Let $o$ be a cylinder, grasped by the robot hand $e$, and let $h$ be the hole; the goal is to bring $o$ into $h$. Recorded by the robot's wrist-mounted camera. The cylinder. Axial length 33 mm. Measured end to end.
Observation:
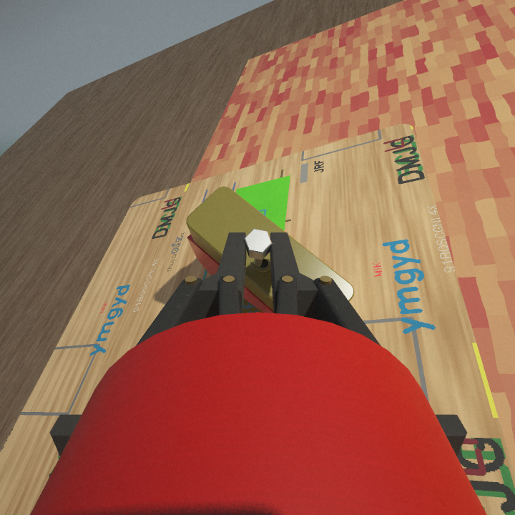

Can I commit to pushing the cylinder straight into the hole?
No. Shift the cylinder 3 mm right. Then slide it straight in.
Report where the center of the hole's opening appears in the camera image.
(263, 263)
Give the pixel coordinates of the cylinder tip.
(257, 262)
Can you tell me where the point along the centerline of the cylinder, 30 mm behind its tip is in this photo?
(258, 242)
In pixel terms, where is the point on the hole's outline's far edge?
(263, 258)
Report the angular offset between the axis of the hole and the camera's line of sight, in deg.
20 degrees
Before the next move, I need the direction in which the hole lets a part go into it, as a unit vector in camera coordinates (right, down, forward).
[0.00, 0.35, 0.94]
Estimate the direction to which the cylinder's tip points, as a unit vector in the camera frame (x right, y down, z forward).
[0.00, 0.35, 0.94]
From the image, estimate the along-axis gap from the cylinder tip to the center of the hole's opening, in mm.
0 mm
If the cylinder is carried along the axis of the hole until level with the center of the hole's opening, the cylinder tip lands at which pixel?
(257, 262)
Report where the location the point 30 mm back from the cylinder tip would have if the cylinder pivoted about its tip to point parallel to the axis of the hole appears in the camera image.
(257, 242)
